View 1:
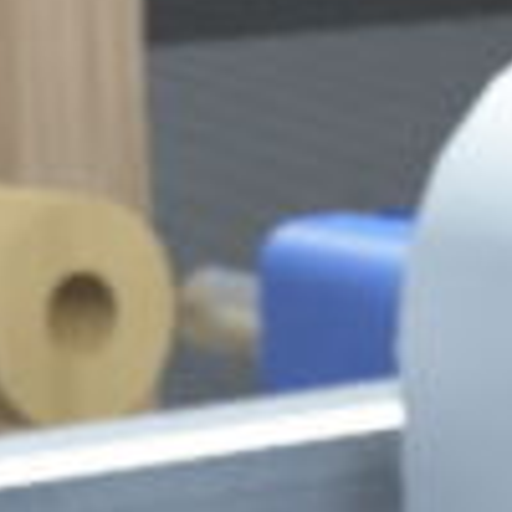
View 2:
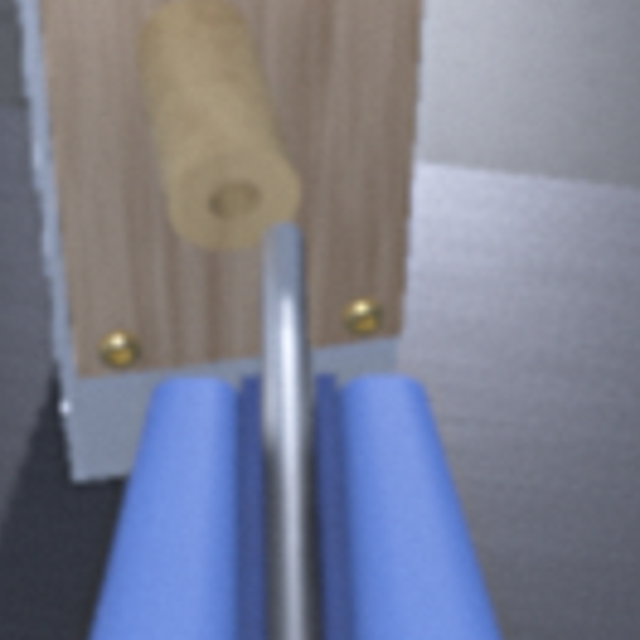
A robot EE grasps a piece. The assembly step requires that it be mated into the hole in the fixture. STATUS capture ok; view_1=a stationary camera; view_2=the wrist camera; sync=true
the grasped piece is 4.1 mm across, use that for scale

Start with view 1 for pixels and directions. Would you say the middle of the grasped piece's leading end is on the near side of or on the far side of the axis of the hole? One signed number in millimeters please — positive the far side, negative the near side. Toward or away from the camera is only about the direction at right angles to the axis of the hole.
2.9
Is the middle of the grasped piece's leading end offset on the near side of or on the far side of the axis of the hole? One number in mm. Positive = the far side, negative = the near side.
2.9
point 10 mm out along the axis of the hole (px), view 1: (199, 333)
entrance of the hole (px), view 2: (234, 200)
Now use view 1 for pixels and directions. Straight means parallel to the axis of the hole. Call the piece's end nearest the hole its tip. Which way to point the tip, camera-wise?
Toward the camera.
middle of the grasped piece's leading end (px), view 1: (208, 307)
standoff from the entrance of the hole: 6.9 mm
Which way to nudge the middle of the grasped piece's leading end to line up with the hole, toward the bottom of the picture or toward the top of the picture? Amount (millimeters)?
down, 1.4 mm
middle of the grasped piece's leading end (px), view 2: (282, 240)
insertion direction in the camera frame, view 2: [-0.19, -0.49, 0.85]
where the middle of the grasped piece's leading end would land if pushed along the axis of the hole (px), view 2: (267, 191)
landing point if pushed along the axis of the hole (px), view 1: (127, 296)
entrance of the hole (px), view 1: (81, 316)
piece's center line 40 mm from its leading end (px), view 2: (292, 596)
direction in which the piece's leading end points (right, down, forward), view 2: [-0.01, -0.50, 0.87]
